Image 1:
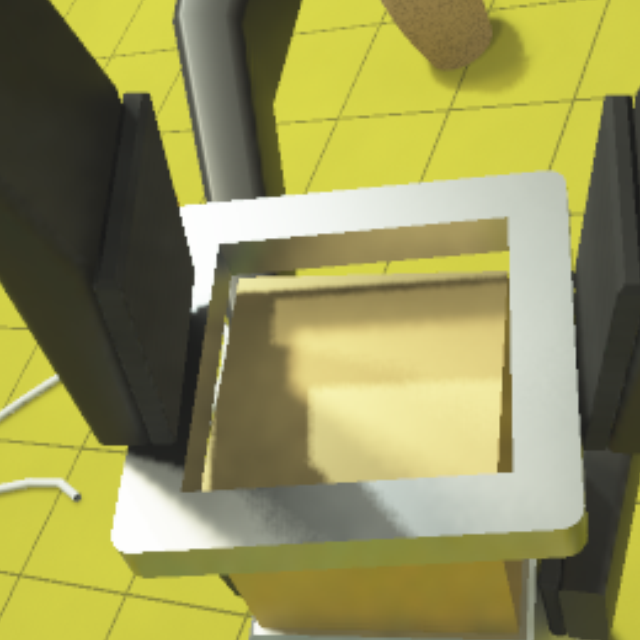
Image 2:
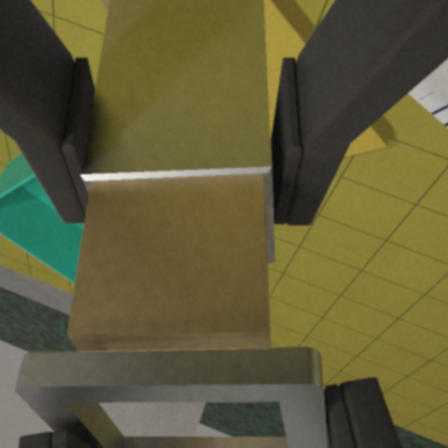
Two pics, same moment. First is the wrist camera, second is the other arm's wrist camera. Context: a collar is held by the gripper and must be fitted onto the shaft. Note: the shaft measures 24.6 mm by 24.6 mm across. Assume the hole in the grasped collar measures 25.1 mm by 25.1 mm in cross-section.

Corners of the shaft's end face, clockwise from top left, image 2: (66, 334), (269, 332), (273, 398), (110, 398)
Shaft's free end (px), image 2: (179, 369)
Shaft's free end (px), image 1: (357, 390)
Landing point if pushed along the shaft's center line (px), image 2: (191, 373)

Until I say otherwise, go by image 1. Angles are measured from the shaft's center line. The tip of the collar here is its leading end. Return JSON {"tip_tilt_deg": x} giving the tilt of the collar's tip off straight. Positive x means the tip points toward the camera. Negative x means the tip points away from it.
{"tip_tilt_deg": 4}

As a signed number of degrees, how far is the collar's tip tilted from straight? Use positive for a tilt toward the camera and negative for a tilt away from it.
+4°
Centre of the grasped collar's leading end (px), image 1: (363, 379)
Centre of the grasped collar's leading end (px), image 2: (190, 405)

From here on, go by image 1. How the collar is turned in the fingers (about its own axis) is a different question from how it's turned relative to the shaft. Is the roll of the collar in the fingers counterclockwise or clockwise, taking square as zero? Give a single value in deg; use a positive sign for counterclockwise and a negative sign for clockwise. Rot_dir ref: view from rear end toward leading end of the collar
-1
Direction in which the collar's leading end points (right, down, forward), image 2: [0.07, -0.77, 0.64]
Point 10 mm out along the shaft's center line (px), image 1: (334, 324)
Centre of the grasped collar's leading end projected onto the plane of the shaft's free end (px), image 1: (372, 406)

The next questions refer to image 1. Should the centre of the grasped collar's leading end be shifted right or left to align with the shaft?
Left

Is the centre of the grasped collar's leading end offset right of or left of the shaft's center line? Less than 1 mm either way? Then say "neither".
neither

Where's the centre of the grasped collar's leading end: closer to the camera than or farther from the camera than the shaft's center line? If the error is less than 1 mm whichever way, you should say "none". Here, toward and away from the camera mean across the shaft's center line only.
Closer

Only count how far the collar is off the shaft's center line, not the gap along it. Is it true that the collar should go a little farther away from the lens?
Yes
